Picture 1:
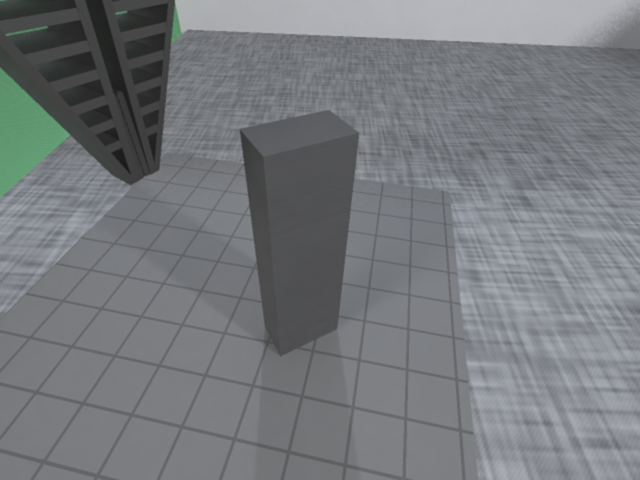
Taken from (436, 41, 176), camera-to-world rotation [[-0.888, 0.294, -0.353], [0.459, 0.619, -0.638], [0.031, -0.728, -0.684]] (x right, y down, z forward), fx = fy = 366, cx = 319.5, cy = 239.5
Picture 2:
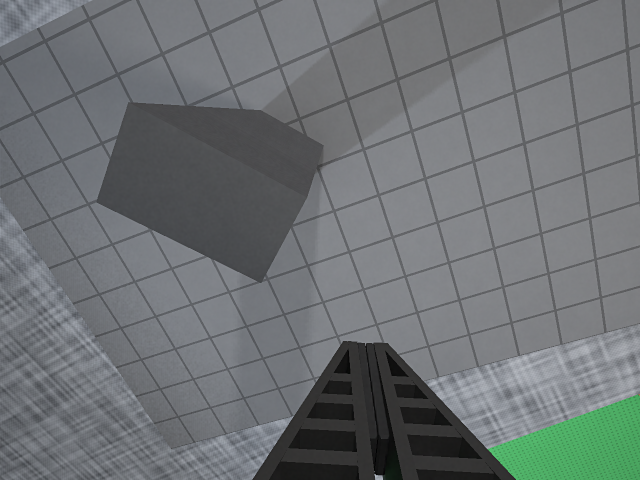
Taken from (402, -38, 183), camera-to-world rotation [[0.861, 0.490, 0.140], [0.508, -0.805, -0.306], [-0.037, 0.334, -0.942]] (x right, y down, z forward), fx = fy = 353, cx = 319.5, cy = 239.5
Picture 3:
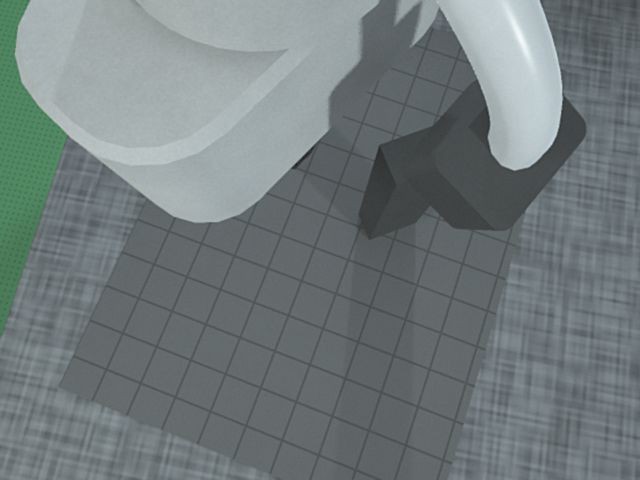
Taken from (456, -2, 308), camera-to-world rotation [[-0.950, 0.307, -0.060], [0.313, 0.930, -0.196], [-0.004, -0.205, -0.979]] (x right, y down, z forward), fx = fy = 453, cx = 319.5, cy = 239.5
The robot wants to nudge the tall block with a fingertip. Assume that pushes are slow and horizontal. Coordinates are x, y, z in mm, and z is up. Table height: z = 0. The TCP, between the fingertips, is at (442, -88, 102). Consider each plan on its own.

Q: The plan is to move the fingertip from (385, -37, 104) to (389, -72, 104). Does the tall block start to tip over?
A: Yes

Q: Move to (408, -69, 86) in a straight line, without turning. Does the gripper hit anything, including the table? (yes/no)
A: yes

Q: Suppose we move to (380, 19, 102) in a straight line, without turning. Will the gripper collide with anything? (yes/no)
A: no

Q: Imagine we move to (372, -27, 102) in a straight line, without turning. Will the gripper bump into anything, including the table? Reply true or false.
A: true

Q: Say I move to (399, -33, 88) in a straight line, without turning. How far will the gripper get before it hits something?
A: About 34 mm
